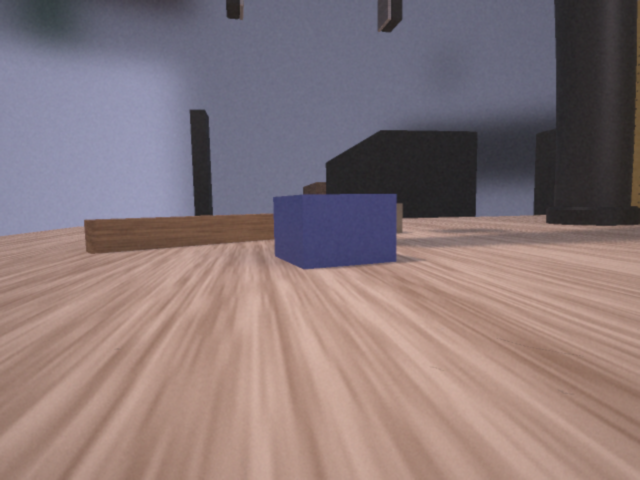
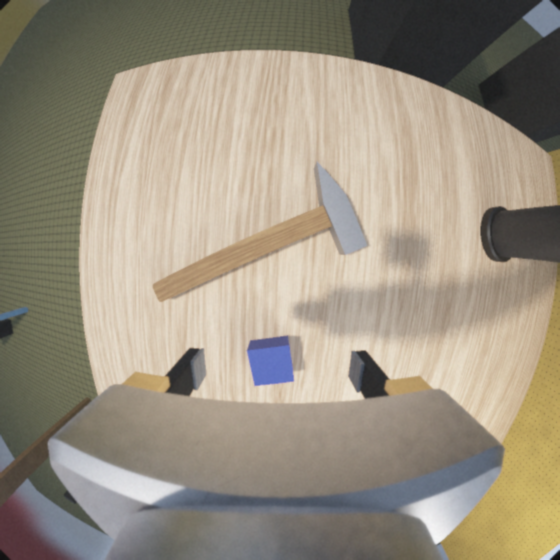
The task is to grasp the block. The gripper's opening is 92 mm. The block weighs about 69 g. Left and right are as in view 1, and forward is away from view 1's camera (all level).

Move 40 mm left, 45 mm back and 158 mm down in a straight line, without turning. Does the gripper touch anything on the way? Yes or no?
Yes
